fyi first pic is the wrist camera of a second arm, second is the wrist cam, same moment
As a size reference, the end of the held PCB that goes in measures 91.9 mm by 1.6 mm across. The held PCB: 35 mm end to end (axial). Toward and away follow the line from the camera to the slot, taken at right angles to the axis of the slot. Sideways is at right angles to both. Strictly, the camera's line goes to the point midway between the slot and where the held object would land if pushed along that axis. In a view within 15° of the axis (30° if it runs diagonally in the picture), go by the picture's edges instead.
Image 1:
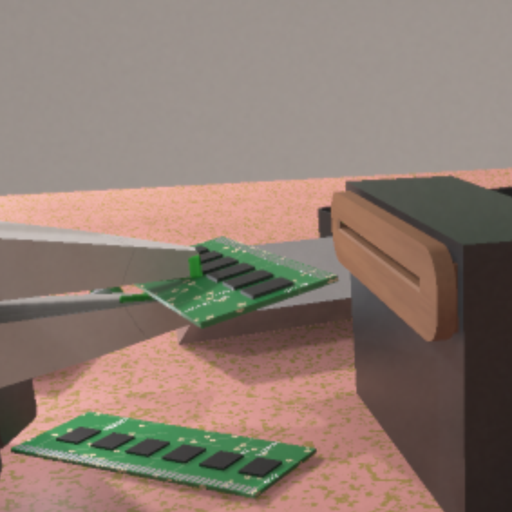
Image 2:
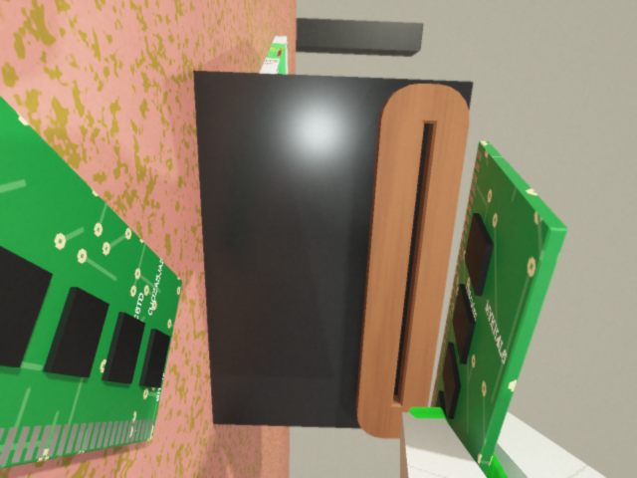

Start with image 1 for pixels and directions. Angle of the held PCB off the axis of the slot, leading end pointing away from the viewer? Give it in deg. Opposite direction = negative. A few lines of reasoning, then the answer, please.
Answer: If it were straight, the held PCB would be seen about 82° from end-on
It's seen about 73° from end-on
Its back end leans 82 - 73 = 9° toward the viewer, so its leading end points away from the viewer
So: 9

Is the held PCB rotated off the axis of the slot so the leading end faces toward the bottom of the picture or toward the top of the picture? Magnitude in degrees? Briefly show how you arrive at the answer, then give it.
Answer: Leading end at [272, 255]
30 mm back along its center line: [170, 288]
If it were straight, that would be at [162, 263]
The difference has a component of 25.2 px toward the bottom of the picture
At about 3.75 px/mm, that's 25.2 / 3.75 = 6.7 mm
Its back end leans asin(6.7 / 30) = 13° that way, so its leading end points toward the top of the picture
So: 13° up

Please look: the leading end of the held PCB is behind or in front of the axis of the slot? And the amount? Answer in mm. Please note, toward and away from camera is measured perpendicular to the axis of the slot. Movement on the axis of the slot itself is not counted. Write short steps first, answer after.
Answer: Image 1: leading end at [272, 255], slot at [372, 250]
Image 2: leading end at [446, 339], slot at [411, 280]
Let g be the gap along the axis, d the offset away from image 1's camera, and s the offset downward in image 1
s ≈ -0.7 mm
In image 1 it looks 28.2 mm out along the axis: 0.97 g + 0.24 d = 28.2
In image 2 it looks 15.7 mm out along the axis: 0.45 g - 0.82 d - 0.35 s = 15.7
Solving: g = 29.7 mm, d = -2.5 mm
So: 2.5 mm in front

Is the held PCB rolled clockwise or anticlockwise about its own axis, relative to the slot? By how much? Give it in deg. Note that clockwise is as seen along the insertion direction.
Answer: 2° anticlockwise
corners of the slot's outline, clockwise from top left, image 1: [338, 221], [417, 278], [417, 288], [338, 228]
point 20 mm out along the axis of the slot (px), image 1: [305, 255]
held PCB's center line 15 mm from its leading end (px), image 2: [454, 392]
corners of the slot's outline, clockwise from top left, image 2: [424, 128], [433, 128], [400, 402], [393, 401]
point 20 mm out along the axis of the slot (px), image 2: [430, 311]
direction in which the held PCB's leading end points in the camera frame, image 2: [0.19, -0.46, 0.87]
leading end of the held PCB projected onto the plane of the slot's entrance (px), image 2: [414, 287]
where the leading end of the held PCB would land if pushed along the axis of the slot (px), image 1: [374, 247]

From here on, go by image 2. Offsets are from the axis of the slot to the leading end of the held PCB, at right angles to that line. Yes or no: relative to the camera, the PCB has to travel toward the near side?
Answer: Yes

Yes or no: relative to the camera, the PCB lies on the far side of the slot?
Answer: Yes
